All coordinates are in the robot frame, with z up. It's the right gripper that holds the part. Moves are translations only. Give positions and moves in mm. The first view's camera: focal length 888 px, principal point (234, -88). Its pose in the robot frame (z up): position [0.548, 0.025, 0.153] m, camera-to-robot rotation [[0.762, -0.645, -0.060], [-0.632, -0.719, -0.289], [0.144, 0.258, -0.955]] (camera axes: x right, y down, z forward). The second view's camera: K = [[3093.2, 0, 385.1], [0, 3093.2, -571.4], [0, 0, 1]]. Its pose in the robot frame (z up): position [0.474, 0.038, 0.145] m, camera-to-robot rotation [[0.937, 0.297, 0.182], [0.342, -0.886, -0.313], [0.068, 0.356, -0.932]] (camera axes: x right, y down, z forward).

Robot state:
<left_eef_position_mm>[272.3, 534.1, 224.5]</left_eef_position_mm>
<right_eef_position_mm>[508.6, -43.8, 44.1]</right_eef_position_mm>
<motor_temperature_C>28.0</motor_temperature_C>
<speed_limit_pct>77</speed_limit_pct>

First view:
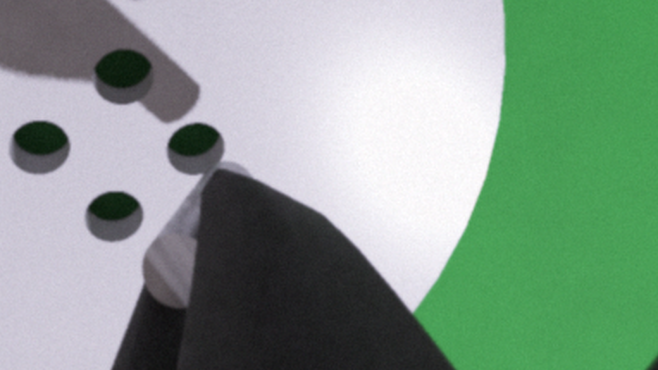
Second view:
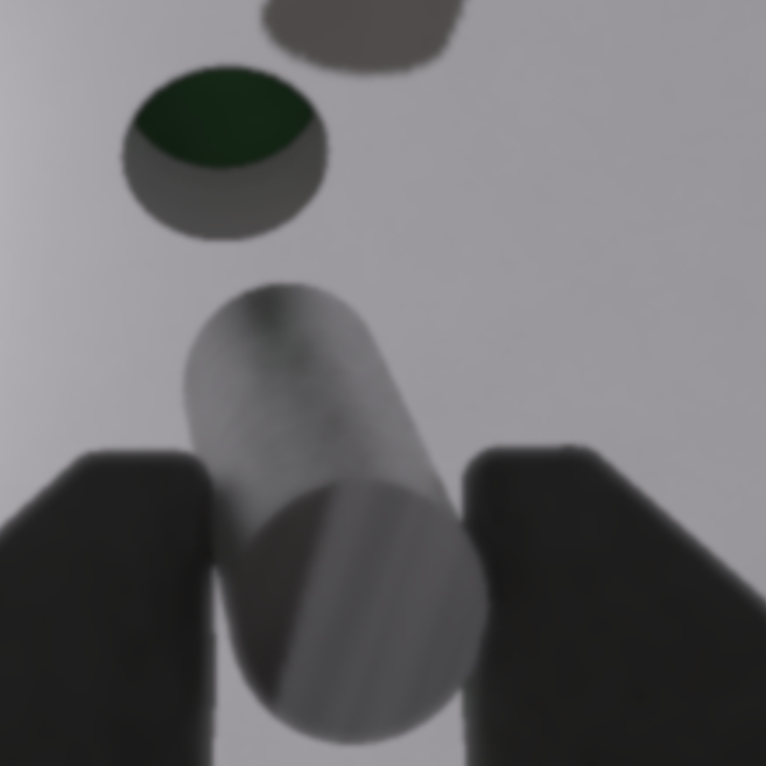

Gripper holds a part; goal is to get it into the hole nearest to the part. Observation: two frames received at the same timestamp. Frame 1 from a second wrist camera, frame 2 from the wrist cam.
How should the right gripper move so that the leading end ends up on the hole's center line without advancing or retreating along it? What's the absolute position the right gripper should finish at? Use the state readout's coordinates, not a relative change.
[505.3, -41.7, 44.1]
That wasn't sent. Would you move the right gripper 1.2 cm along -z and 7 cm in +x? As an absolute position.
[578.6, -43.8, 32.1]
